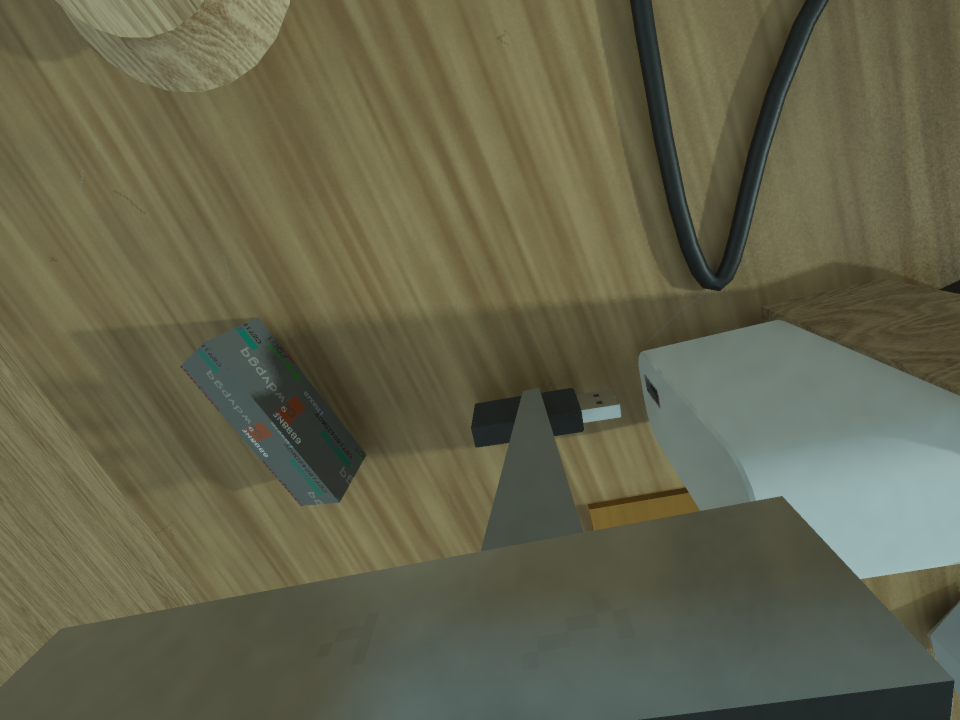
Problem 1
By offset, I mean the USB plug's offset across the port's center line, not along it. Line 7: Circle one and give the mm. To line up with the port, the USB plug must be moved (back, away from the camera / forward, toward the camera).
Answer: Forward, toward the camera, 2.8 mm

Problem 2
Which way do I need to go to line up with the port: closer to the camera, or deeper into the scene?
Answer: Closer to the camera.

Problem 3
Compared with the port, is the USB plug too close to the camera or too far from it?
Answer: Too far

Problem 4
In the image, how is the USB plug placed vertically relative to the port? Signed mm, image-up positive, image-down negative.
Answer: -1.2 mm

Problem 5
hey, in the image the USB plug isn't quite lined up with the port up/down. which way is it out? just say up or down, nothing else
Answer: down

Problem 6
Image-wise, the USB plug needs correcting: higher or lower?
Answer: Higher

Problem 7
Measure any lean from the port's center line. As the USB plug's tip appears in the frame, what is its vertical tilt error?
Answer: Tip tilted down

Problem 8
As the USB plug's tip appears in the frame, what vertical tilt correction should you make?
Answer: Tip tilted up

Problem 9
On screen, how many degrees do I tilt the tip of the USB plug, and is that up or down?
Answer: 4°, up
